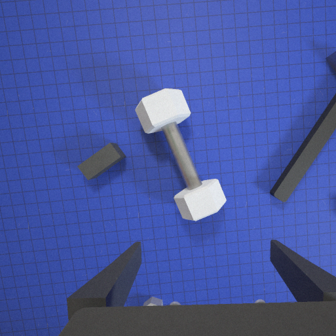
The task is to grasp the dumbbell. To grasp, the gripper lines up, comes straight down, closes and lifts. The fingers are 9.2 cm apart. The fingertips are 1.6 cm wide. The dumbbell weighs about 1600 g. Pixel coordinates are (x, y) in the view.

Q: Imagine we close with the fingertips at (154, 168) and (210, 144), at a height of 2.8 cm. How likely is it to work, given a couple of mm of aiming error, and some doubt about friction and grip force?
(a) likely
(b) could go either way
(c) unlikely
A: b
